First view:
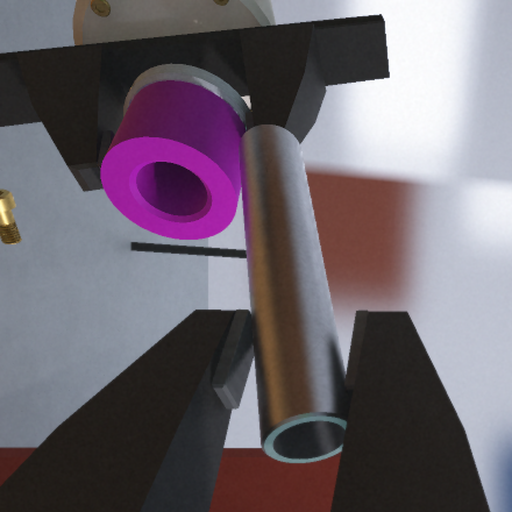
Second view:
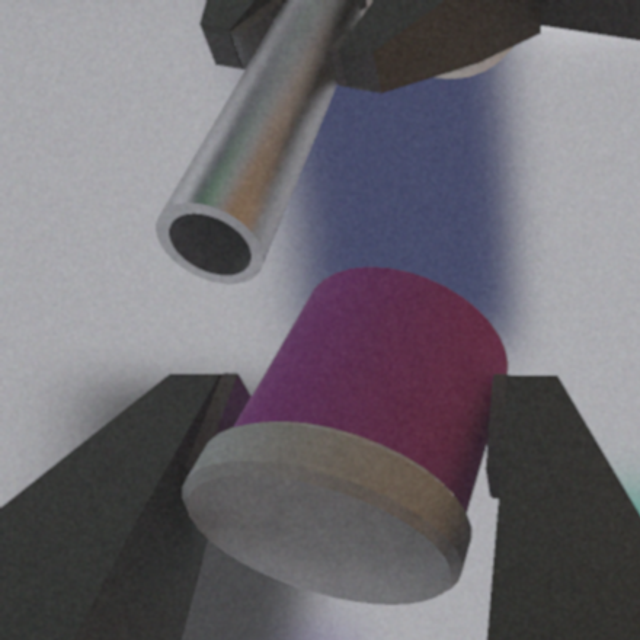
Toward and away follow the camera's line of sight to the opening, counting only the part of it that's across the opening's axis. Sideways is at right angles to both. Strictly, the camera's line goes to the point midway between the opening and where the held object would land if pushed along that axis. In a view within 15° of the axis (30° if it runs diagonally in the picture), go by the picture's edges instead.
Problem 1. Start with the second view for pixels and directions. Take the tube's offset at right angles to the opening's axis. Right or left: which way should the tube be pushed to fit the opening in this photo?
It should be pushed to the right.

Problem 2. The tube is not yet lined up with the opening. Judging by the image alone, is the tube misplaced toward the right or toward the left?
Toward the left

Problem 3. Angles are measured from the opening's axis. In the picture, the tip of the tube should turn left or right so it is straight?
left

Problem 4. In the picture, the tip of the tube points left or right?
right
